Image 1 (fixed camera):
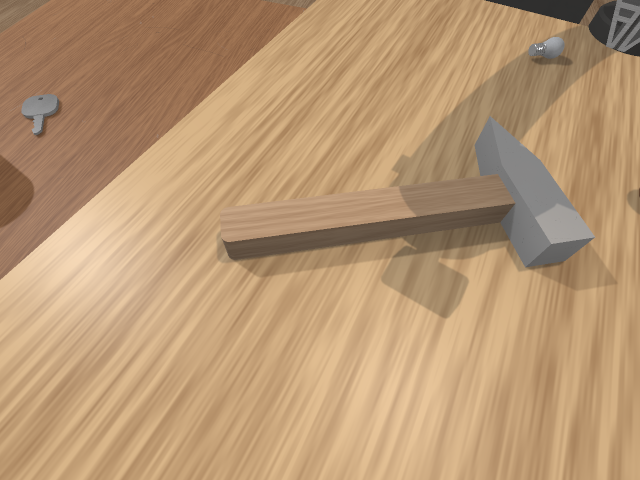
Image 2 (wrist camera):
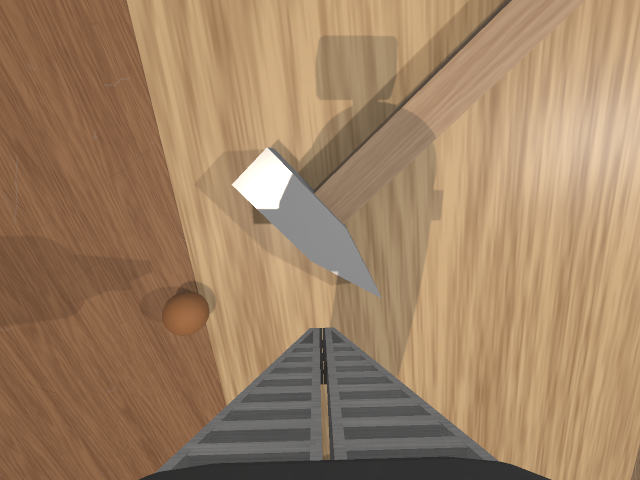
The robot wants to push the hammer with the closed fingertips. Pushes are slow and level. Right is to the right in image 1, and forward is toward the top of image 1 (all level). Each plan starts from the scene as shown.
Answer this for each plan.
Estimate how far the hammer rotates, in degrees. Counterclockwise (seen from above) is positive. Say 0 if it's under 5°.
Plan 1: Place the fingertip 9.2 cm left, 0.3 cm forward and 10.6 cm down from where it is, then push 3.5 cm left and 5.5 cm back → 17
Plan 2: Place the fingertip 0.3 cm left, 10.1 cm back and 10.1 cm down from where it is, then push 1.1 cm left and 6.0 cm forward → 0
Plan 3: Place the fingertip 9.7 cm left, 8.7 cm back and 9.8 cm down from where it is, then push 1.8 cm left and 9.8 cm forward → -36
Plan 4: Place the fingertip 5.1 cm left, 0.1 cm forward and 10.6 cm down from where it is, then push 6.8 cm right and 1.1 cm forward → -45
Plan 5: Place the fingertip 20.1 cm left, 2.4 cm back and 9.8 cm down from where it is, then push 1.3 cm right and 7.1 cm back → 19
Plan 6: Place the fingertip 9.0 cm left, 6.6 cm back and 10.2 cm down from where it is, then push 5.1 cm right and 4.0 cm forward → -28
